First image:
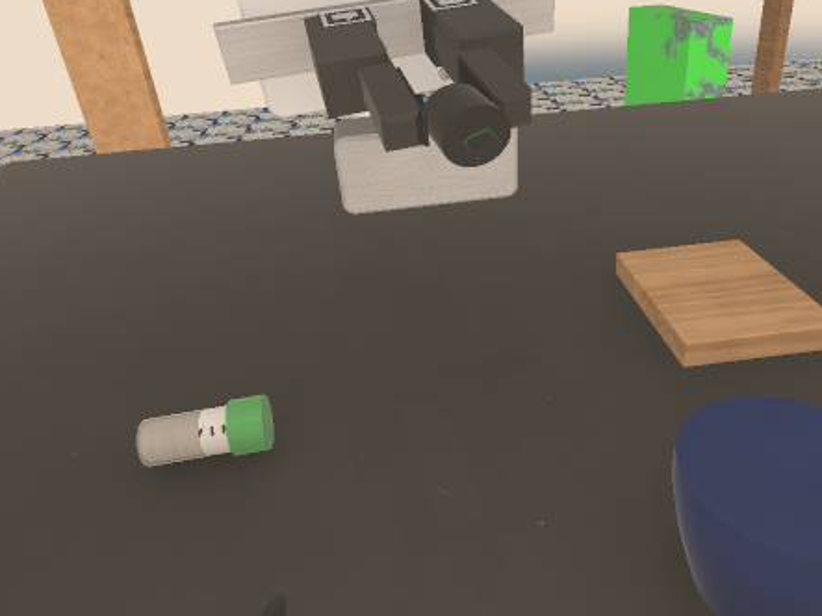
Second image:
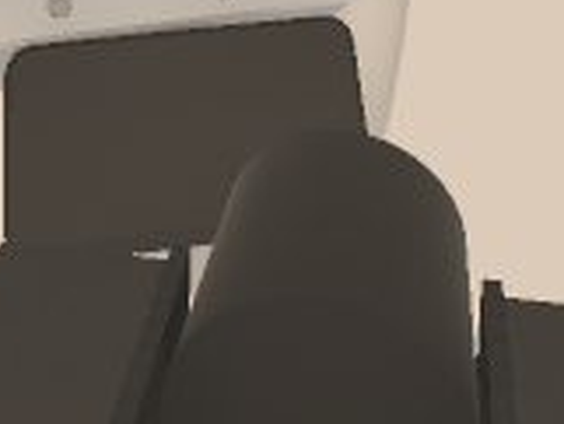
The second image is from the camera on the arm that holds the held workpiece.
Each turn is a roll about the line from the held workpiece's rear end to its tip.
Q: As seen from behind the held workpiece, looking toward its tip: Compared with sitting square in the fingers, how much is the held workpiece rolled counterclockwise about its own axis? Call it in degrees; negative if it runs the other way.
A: -12
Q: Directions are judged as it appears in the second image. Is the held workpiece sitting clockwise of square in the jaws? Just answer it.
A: Yes
